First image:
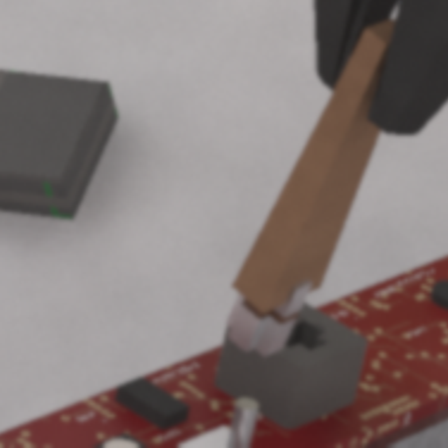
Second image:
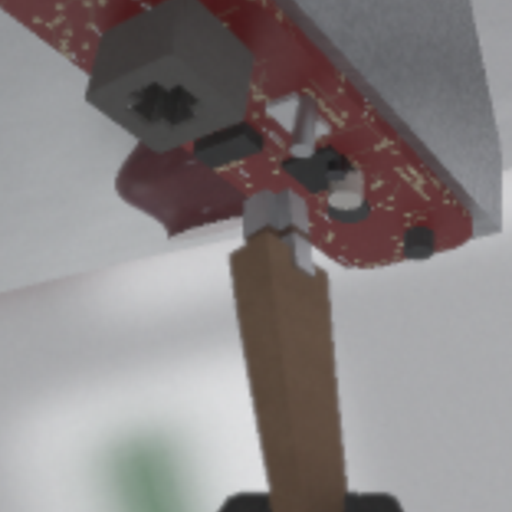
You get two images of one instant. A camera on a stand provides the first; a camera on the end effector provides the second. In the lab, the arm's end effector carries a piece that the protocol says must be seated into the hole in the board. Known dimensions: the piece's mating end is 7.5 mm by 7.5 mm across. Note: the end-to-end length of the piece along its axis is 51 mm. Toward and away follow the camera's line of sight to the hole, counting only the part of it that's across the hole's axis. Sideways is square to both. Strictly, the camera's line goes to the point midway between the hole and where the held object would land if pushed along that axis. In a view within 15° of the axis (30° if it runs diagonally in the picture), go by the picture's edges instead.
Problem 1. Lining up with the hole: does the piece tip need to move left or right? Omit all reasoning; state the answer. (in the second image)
Left
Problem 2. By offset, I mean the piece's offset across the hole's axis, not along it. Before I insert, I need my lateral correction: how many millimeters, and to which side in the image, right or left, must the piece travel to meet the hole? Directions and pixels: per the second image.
15.2 mm, left
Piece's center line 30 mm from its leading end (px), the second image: (299, 423)
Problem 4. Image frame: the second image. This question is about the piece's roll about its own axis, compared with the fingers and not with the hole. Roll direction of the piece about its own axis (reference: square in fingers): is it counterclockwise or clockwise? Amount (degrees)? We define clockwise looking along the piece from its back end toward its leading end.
Counterclockwise, 22 degrees
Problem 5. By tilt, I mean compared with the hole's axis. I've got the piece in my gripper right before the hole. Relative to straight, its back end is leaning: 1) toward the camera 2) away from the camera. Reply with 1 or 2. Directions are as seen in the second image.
1
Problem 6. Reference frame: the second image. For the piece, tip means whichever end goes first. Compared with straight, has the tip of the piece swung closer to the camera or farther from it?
farther
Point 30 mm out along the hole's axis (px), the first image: (340, 138)
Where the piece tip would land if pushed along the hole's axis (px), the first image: (243, 381)
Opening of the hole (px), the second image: (164, 107)
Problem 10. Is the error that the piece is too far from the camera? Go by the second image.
Yes
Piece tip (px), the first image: (253, 337)
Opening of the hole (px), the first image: (297, 331)
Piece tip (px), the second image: (273, 206)
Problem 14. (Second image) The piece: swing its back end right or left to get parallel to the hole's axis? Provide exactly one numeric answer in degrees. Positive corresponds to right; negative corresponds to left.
-8
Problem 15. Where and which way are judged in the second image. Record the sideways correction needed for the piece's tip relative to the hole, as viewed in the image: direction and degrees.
Right, 8°
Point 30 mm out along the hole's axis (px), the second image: (126, 341)
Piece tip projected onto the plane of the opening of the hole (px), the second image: (278, 161)
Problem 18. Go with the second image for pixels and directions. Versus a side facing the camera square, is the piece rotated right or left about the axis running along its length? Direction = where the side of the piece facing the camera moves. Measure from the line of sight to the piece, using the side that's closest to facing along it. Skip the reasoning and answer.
Left
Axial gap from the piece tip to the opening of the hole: 6.8 mm
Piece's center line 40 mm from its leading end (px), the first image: (361, 100)
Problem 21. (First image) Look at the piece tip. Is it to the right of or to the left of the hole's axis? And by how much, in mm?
Left, 5.7 mm
